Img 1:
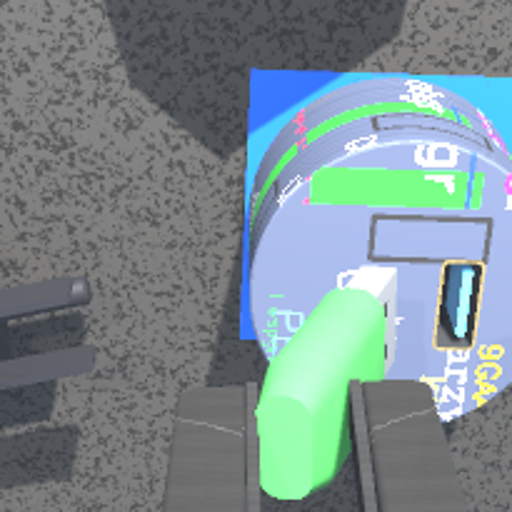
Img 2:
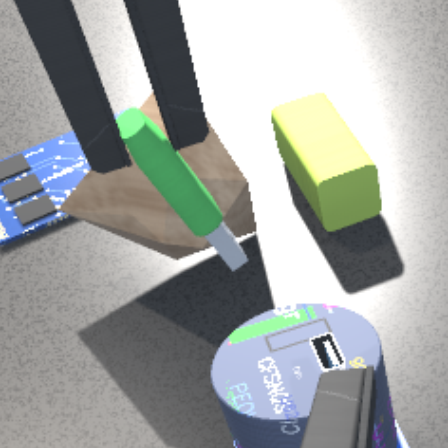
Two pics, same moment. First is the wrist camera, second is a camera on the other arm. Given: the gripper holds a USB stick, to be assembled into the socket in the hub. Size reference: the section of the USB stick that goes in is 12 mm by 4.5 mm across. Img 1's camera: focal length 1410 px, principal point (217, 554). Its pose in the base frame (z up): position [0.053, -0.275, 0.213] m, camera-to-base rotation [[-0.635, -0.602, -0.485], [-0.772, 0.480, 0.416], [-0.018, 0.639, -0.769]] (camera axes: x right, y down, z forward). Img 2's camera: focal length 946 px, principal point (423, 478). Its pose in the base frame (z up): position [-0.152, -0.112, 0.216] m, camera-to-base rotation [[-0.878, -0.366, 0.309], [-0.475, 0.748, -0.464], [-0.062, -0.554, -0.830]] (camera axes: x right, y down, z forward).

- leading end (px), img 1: (378, 313)
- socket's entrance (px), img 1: (458, 306)
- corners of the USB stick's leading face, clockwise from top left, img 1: (360, 264), (397, 267), (395, 361), (359, 358)
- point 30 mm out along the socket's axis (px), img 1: (489, 400)
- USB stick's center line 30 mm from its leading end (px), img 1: (308, 413)
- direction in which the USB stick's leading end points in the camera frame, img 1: [0.33, -0.49, 0.81]
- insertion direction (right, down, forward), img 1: [0.01, -0.54, 0.84]
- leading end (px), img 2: (234, 254)
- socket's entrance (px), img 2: (327, 351)
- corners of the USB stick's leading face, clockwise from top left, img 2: (219, 247), (234, 236), (249, 260), (233, 272)
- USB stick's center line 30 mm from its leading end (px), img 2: (155, 155)
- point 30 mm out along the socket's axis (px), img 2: (303, 254)
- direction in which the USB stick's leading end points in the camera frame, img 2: [0.40, 0.52, 0.75]
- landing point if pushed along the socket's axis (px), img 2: (262, 344)
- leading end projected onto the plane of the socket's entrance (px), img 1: (361, 232)
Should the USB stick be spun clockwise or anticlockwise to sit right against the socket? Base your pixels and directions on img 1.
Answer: clockwise
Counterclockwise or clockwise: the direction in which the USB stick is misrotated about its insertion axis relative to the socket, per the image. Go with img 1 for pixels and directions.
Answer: counterclockwise
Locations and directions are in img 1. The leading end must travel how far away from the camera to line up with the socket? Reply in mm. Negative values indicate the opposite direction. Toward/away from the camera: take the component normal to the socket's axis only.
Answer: +14.8
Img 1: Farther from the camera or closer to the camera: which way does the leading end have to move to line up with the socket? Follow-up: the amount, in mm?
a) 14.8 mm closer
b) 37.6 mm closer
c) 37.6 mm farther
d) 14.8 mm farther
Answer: d
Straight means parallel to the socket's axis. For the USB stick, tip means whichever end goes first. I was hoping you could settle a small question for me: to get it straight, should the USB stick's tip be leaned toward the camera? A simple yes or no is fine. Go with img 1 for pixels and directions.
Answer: Yes
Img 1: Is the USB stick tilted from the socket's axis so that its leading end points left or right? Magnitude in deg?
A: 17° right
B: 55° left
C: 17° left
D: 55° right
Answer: A
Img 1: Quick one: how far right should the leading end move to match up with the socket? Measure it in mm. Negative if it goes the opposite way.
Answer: +10.2
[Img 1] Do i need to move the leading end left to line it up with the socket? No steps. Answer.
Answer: no
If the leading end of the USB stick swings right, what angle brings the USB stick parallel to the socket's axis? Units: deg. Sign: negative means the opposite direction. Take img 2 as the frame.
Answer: -19
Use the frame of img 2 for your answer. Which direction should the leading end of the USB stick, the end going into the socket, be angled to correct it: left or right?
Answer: left
